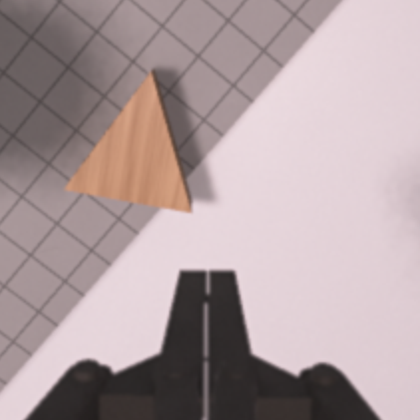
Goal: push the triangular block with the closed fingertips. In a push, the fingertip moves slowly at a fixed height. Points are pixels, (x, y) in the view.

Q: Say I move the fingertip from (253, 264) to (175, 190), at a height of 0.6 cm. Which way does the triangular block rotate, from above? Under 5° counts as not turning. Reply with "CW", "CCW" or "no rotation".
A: no rotation
